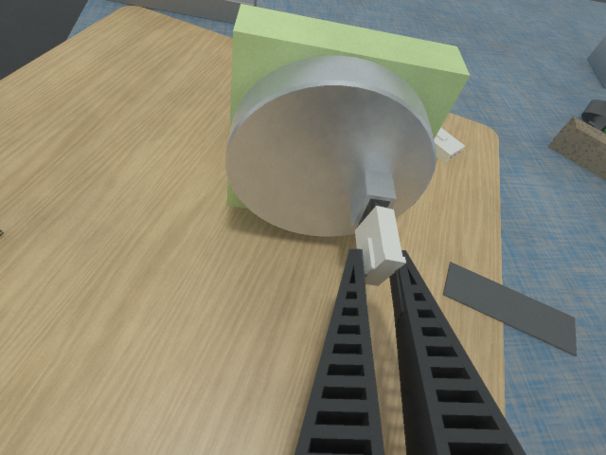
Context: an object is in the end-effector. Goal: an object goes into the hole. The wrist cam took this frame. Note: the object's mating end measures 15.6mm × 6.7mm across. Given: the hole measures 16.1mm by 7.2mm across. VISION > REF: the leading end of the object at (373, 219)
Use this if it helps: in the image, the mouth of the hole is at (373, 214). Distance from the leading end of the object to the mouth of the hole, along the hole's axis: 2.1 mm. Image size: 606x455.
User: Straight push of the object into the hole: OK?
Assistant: Not yet. Tilt the object's tail end 4° to the near side, pivoting on its leading end. Roll it 10° counterclockwise, as seen from its tail end. Then slide it straight in.
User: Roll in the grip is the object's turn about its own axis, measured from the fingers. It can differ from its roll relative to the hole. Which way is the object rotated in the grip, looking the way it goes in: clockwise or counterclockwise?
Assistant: clockwise
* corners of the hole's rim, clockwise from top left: (370, 198), (390, 201), (375, 229), (356, 227)
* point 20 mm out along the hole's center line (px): (378, 263)
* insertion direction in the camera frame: [0.03, -0.78, 0.62]
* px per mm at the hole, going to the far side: 1.8
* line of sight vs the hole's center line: 51°
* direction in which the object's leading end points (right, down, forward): [-0.02, -0.82, 0.57]
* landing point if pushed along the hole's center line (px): (373, 215)
